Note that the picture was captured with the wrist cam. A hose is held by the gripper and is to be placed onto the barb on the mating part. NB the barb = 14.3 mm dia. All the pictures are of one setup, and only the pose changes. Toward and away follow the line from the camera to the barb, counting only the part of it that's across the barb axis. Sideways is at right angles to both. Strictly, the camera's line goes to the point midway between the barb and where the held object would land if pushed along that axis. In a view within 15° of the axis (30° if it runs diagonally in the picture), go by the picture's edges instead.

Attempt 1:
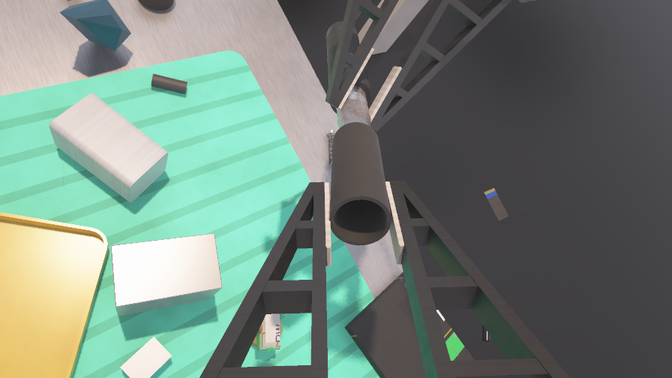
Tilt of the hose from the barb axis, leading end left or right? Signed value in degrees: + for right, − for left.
2

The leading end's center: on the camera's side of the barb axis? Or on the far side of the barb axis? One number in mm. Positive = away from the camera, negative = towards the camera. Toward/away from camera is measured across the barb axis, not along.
-5.8

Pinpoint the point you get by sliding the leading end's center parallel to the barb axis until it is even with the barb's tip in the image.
[351, 117]

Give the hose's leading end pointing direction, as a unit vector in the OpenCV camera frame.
[0.01, -0.55, 0.84]

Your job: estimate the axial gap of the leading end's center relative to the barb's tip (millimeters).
20.7

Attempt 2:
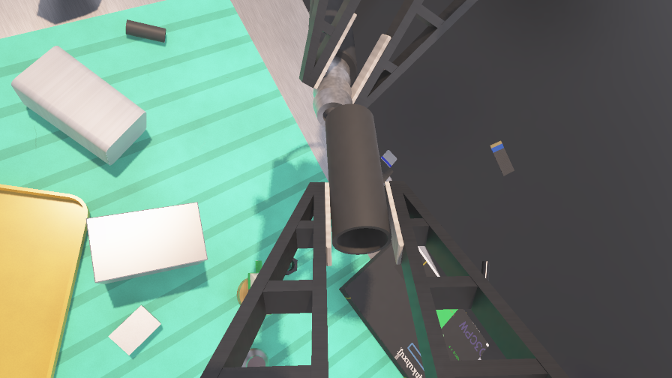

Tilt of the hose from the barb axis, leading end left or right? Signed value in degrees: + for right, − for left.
-2

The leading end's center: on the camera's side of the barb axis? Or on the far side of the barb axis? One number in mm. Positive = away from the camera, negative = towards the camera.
1.5

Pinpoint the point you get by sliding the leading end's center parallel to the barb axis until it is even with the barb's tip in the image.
[349, 118]

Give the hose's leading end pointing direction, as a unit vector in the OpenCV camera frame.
[-0.06, -0.81, 0.58]

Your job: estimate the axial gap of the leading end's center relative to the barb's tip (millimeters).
1.5

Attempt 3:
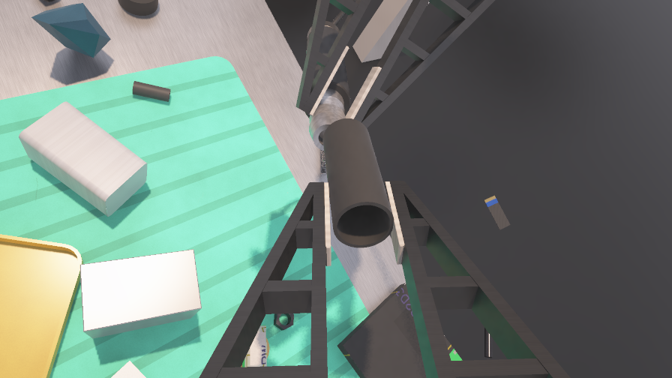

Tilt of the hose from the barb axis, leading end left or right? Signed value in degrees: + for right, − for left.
-3

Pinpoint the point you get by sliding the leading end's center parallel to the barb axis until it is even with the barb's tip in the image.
[345, 137]

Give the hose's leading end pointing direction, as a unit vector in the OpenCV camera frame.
[-0.08, -0.60, 0.79]

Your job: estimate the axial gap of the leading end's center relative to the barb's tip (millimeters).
1.1

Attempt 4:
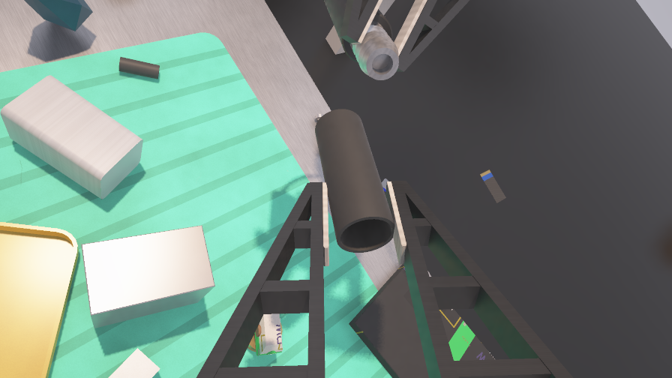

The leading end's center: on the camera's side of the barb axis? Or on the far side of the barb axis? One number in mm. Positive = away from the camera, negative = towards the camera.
13.4

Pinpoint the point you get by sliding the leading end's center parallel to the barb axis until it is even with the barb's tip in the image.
[337, 121]

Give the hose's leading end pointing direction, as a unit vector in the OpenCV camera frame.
[-0.16, -0.74, 0.66]

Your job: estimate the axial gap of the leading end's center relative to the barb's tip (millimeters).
4.7

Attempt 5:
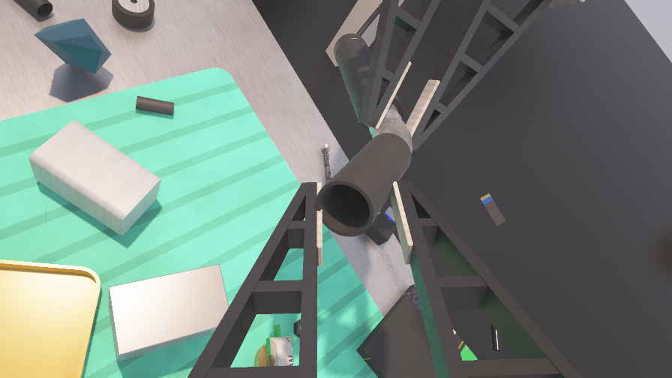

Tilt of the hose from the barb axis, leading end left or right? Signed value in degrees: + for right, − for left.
21

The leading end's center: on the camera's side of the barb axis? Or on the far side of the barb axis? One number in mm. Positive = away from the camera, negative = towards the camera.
-2.8

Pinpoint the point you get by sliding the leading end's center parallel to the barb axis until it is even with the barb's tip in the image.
[386, 149]

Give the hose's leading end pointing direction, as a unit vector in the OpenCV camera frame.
[0.37, -0.39, 0.85]

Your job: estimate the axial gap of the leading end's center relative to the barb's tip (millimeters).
4.2

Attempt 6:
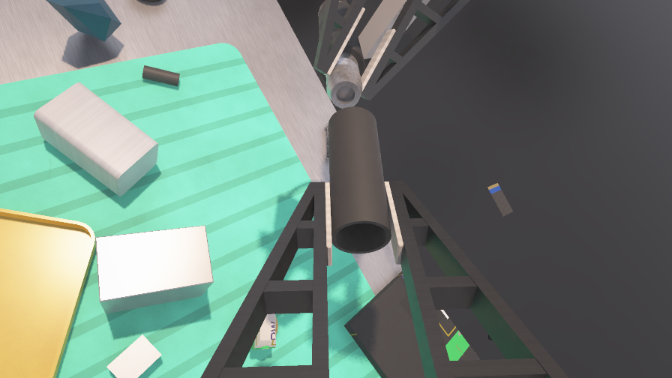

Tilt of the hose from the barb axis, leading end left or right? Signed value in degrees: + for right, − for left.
2

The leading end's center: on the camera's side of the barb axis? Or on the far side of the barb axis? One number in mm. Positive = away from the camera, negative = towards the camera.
3.8

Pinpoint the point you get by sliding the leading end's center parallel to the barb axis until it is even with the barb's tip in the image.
[349, 104]

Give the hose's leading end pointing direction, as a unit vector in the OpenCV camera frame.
[-0.03, -0.77, 0.63]

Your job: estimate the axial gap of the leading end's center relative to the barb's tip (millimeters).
17.6
